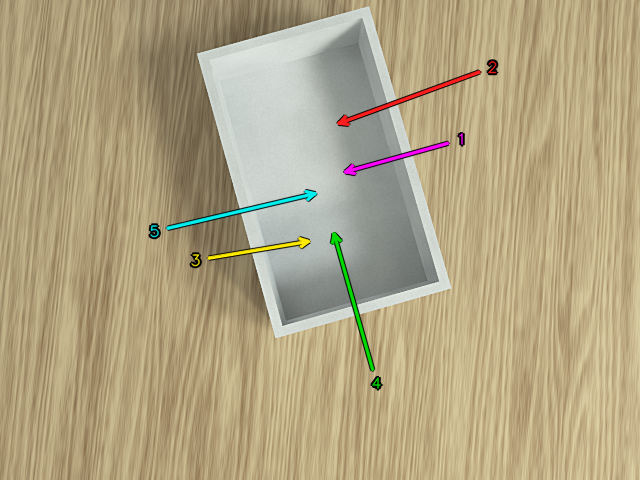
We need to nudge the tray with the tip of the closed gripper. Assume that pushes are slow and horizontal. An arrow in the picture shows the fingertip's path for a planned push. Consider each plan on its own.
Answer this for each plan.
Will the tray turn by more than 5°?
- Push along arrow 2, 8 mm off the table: Yes
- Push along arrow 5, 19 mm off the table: Yes
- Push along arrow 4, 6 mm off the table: No
